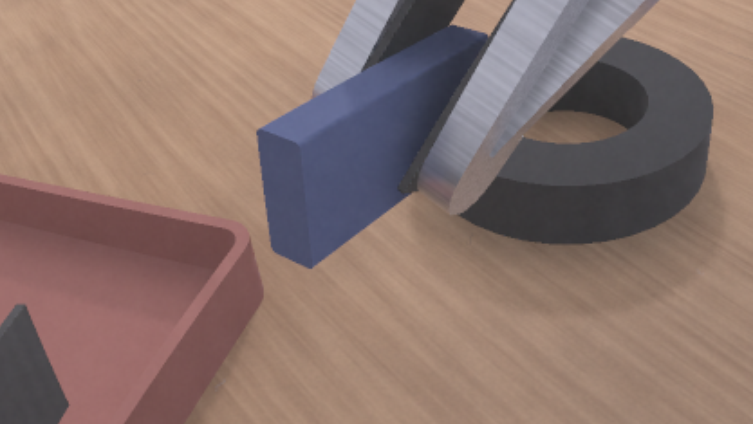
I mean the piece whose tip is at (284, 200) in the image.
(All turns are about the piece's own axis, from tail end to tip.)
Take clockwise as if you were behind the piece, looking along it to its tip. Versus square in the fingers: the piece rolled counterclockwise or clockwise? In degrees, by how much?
clockwise, 19°
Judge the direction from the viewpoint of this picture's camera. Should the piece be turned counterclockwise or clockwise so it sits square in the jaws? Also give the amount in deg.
clockwise, 19°
